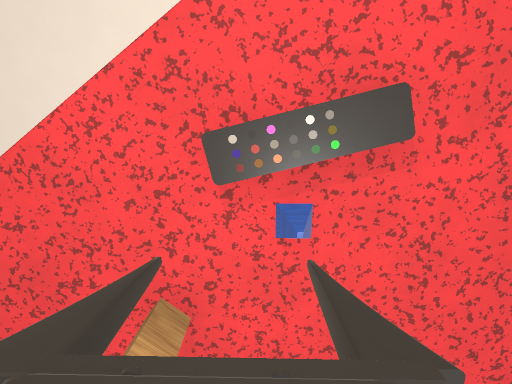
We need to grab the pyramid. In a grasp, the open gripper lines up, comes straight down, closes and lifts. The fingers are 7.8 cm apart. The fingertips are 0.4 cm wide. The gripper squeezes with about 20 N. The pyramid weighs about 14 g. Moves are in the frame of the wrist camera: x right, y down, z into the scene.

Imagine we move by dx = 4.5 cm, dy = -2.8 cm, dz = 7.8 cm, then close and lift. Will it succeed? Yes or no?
No

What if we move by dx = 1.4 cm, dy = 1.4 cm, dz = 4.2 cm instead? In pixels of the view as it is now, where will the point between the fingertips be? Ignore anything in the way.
(259, 264)

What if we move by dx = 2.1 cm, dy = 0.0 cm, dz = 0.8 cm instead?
(273, 257)
